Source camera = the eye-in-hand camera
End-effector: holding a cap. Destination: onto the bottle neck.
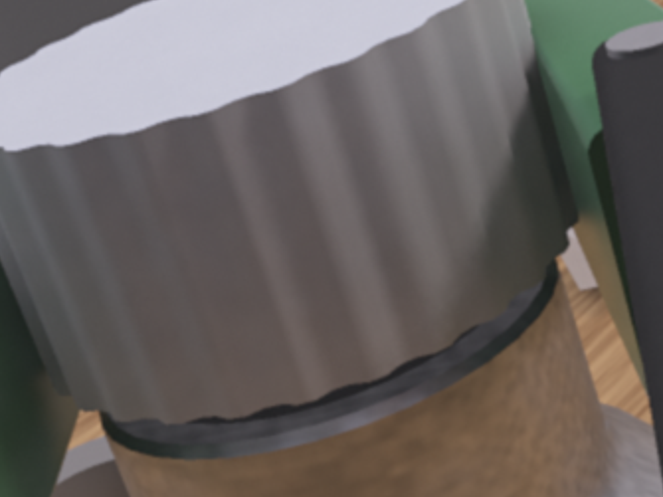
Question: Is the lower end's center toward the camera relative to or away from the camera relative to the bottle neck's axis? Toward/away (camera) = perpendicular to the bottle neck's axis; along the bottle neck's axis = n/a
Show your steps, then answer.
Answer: Lower end at (308, 271), bottle neck at (322, 320)
Gap along the axis ≈ 3.5 mm
Pushed straight on, it lands at (322, 311)
Its miss has a component of 7.8 px away from the camera
Scale that way ≈ 4.68 px/mm
Offset = 7.8 / 4.68 = 1.7 mm
Answer: away
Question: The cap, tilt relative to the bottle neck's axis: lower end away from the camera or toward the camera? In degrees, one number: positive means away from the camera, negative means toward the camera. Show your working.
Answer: If it were straight, the cap would be seen about 71° from end-on
It's seen about 68° from end-on
Its back end leans 71 - 68 = 3° toward the camera, so its lower end points away from the camera
Answer: 3
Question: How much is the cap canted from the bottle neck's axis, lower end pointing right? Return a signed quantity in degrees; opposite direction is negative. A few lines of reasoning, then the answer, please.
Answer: Lower end at (308, 271)
10 mm back along its center line: (268, 152)
If it were straight, that would be at (265, 151)
The difference has a component of 1.6 px right
At about 13.5 px/mm, that's 1.6 / 13.5 = 0.1 mm
Its back end leans asin(0.1 / 10) = 1° that way, so its lower end points left
Answer: -1
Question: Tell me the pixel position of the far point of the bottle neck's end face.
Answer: (298, 252)
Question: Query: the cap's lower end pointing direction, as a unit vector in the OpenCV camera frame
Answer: [0.30, 0.90, 0.33]
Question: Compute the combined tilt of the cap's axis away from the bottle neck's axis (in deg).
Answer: 3
